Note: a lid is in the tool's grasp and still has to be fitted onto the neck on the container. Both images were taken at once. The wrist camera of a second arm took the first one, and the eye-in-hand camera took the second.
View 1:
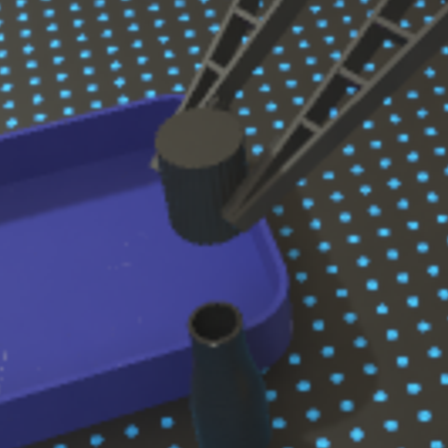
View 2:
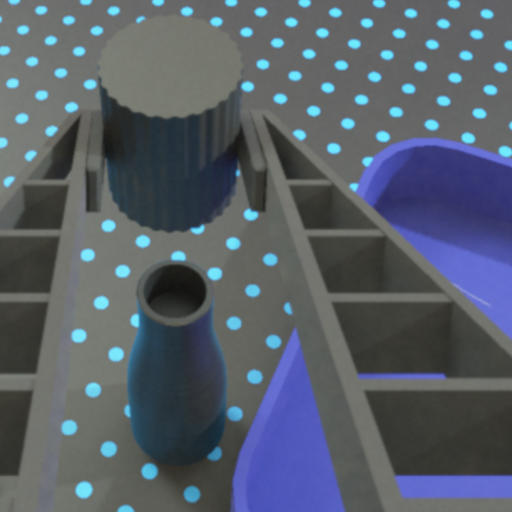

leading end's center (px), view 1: (211, 214)
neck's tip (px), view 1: (215, 321)
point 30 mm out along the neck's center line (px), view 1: (203, 250)
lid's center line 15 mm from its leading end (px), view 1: (204, 172)
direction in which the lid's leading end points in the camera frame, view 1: [0.02, 0.70, 0.72]
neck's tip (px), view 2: (175, 290)
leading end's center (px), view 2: (172, 180)
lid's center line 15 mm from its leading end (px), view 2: (171, 119)
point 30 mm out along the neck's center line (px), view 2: (173, 198)
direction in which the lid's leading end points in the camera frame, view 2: [0.04, 0.67, 0.74]
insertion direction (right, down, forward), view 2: [0.04, 0.67, 0.74]
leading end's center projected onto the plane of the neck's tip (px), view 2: (175, 309)
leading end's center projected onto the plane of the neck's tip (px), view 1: (226, 312)
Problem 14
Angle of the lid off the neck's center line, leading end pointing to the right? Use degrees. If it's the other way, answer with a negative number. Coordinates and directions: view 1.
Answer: 0
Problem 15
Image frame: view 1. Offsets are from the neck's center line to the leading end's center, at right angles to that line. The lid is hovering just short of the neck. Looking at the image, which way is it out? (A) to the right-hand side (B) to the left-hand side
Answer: A
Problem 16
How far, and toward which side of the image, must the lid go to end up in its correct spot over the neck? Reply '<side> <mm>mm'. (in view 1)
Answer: left 3.5mm
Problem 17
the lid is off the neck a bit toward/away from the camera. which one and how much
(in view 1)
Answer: away, 2.4 mm
